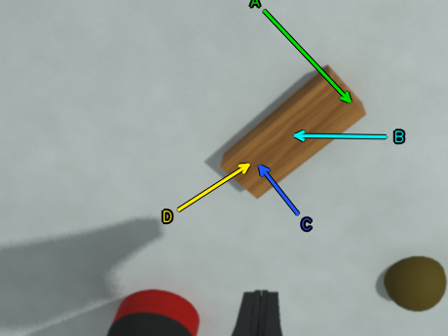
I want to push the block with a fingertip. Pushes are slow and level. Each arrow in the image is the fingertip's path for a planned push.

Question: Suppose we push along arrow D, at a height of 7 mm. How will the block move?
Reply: It slides along with almost no turn.
